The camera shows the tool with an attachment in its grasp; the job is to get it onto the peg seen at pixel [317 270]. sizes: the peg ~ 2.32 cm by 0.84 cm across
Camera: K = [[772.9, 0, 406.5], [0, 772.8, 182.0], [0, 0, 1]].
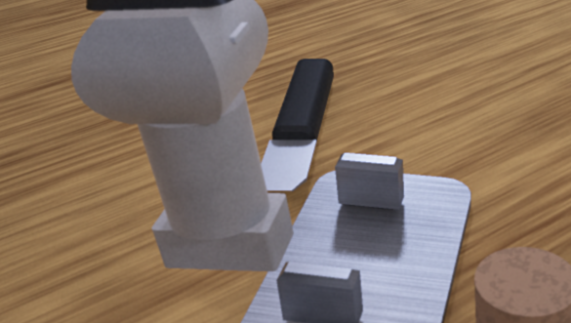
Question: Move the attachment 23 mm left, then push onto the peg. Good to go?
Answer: No. That move goes the wrong way. Tilt the attachment's upper end 3.3 degrees right, pivoting on its lower end. Twist it 2.7 degrees clockwise, as seen from its upper end. Move the attachment 23 mm right. Then slide it straight on.
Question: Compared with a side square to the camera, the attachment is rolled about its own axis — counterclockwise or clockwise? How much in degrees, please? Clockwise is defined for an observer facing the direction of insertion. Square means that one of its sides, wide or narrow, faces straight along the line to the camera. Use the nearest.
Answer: 28.9 degrees clockwise
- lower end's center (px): (230, 250)
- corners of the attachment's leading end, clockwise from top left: (188, 229), (295, 232), (276, 272), (163, 268)
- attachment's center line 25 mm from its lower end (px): (209, 174)
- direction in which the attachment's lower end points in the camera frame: [0.09, 0.83, 0.55]
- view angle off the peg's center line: 49.8 degrees
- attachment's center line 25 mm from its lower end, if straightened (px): (215, 175)
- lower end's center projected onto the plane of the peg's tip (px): (237, 284)
